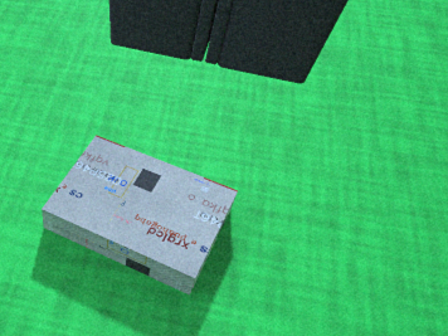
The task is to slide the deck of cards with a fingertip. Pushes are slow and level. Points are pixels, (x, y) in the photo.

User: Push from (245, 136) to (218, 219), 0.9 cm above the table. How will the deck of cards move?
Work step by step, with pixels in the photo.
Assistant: In the photo, it goes mostly down.
The center of mass is at (139, 209).
The push's line passes right of the center of mass.
Pushing down, right of the center of mass, turns it clockwise.
Answer: It slides, and turns clockwise by about 20° (seen from above).
